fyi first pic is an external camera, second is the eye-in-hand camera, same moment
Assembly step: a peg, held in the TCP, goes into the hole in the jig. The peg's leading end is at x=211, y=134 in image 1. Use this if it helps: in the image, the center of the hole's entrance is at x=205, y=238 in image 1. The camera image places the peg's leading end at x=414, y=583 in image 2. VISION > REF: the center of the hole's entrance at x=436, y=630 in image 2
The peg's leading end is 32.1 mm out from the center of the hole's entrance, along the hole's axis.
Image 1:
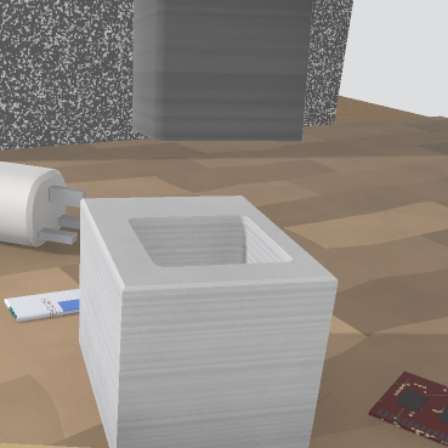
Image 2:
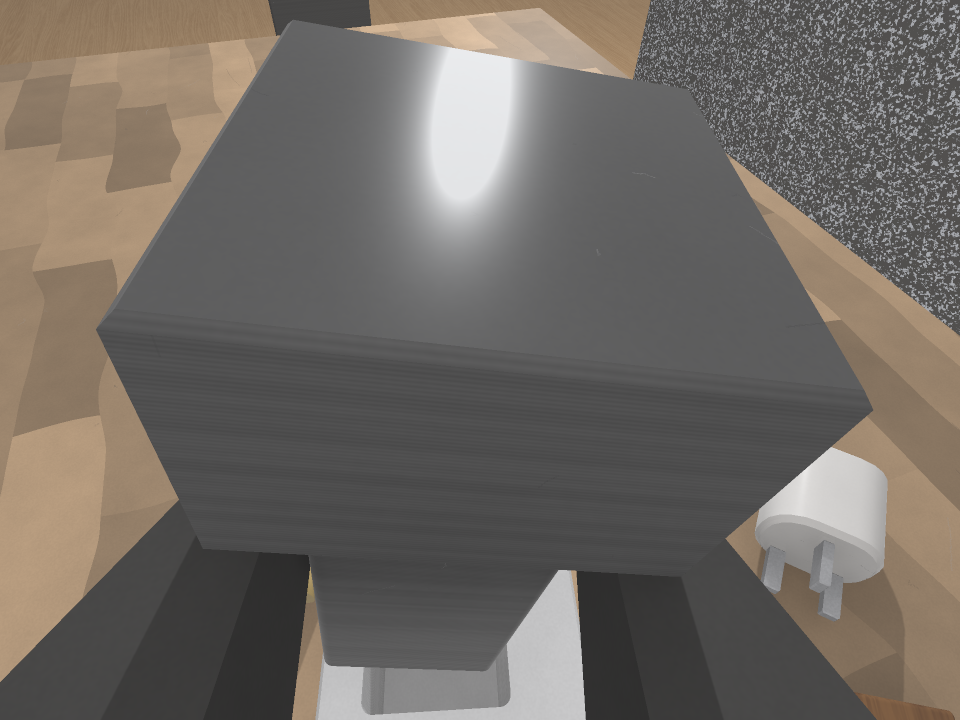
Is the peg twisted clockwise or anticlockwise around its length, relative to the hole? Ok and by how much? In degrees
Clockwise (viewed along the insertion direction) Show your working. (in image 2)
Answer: Across its tip, its midline runs from x=336, y=579 to x=490, y=587
Matched to the hole, that would run from x=336, y=583 to x=490, y=583
So it's rolled about 3° clockwise
=> 3° clockwise
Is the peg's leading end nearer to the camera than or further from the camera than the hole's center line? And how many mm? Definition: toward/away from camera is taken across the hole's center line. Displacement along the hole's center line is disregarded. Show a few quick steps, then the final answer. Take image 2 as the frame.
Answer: Image 2: tip at x=414, y=583, hole at x=436, y=630
Image 1: tip at x=211, y=134, hole at x=205, y=238
Let g be the gap along the axis, d the offset away from image 2's camera, and s the offset to the right in image 2
s ≈ -3.9 mm
In image 2 it looks 11.4 mm out along the axis: 0.27 g + 0.96 d + 0.04 s = 11.4
In image 1 it looks 28.5 mm out along the axis: 0.94 g - 0.16 d + 0.3 s = 28.5
Solving: g = 32.1 mm, d = 3.0 mm
=> 3.0 mm further
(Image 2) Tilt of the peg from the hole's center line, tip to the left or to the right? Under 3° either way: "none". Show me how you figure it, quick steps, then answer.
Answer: Tip at x=414, y=583
50 mm back along its center line: x=435, y=486
If it were straight, that would be at x=398, y=487
The difference has a component of 37.3 px to the right
At about 5.43 px/mm, that's 37.3 / 5.43 = 6.9 mm
Its top leans asin(6.9 / 50) = 8° that way, so its tip points to the left
=> left
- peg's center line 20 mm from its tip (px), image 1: x=214, y=58
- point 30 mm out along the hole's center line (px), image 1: x=214, y=138
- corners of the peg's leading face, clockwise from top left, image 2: x=348, y=507, x=489, y=517, x=491, y=671, x=322, y=665
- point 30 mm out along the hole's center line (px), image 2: x=432, y=595
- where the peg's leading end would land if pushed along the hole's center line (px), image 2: x=421, y=622
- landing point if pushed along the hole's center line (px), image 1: x=202, y=243
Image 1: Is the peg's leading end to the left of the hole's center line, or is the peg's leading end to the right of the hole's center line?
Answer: left
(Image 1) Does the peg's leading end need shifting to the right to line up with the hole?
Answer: yes
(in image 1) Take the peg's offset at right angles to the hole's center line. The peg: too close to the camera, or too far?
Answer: Too close
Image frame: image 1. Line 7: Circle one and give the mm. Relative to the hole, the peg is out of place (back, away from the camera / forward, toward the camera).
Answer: Forward, toward the camera, 4.9 mm
